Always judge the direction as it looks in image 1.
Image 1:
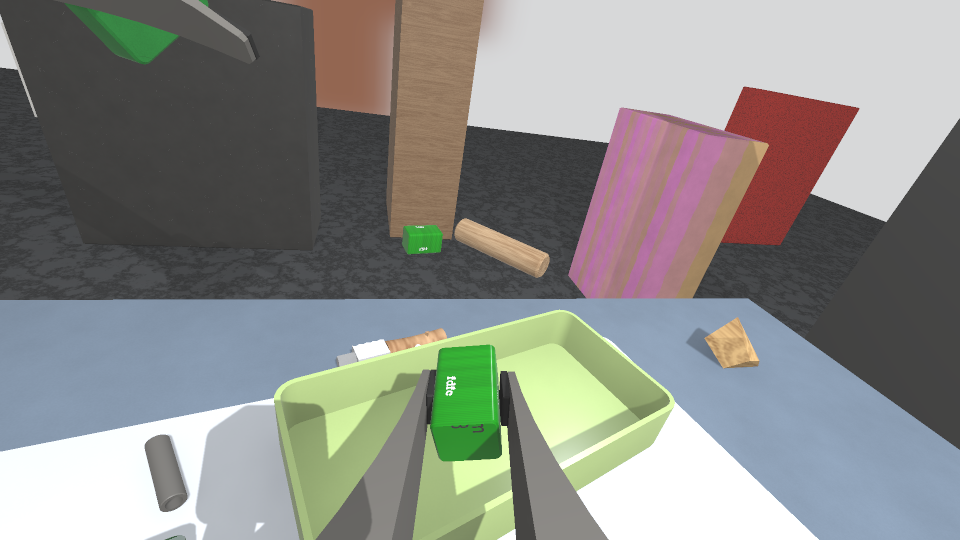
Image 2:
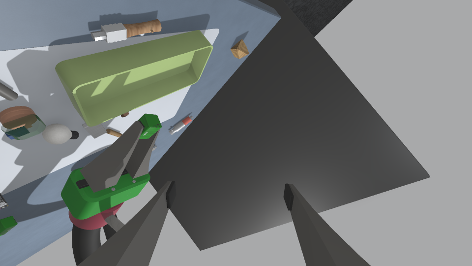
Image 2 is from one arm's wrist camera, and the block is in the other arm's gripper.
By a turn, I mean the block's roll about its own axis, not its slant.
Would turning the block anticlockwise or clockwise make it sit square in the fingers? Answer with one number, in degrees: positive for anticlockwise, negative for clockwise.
-8

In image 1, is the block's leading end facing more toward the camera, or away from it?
away
